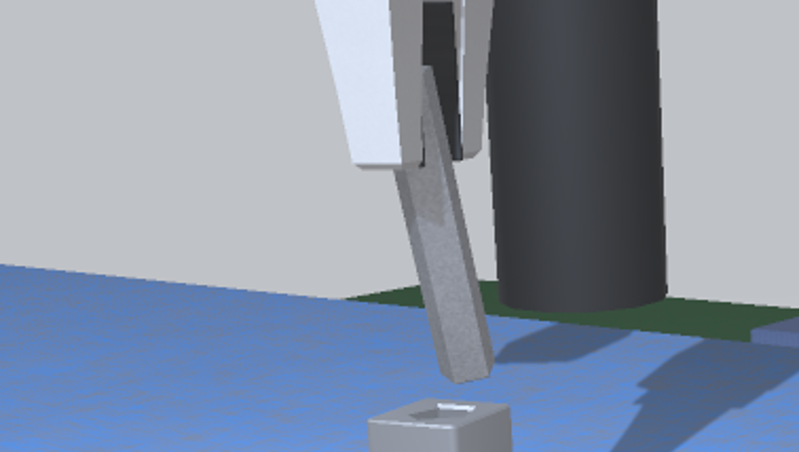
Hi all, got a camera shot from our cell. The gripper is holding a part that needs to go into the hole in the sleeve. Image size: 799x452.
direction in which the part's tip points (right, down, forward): [0.11, 0.87, 0.47]
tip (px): [469, 372]
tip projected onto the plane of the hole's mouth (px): [470, 390]
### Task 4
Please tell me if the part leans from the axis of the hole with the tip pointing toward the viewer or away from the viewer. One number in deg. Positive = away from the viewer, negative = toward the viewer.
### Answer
13.8
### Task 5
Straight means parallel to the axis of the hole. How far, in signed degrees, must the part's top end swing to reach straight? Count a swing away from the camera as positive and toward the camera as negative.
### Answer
+13.8°
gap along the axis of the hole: 3.5 mm
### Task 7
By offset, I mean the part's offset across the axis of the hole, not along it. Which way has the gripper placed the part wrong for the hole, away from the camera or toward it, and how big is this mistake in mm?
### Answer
Away from the camera, 17.2 mm.
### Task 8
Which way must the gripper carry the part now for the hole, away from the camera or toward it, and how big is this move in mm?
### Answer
Toward the camera, 17.2 mm.
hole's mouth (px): [439, 411]
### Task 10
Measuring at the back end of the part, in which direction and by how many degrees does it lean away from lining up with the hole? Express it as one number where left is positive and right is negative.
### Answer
+8.2°
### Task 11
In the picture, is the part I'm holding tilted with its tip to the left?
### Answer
No
